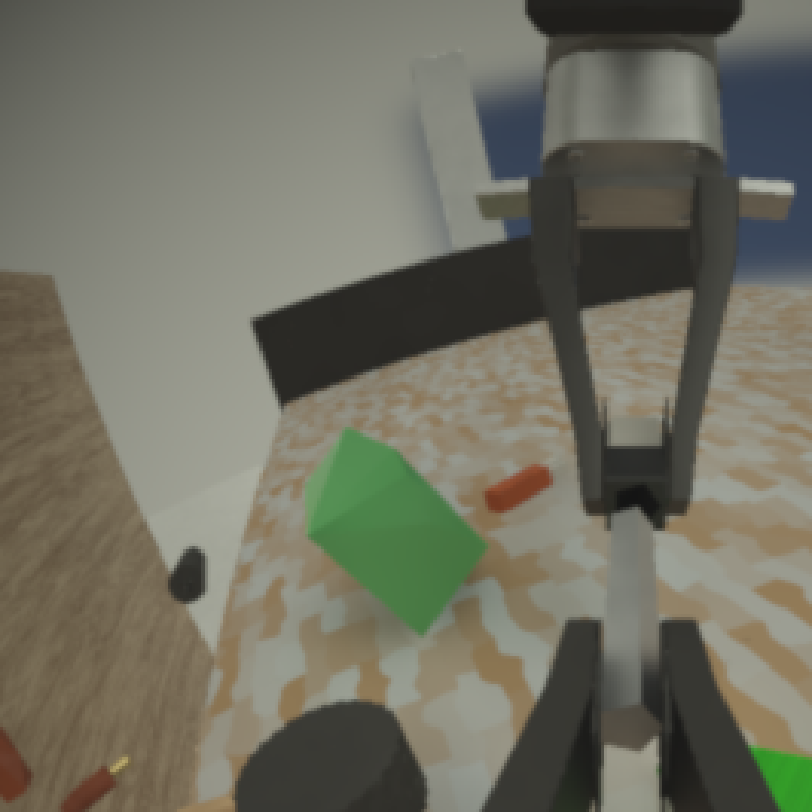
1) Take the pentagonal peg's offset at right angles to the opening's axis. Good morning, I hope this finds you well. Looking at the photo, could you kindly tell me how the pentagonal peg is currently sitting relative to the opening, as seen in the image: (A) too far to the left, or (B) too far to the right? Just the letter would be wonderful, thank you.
A
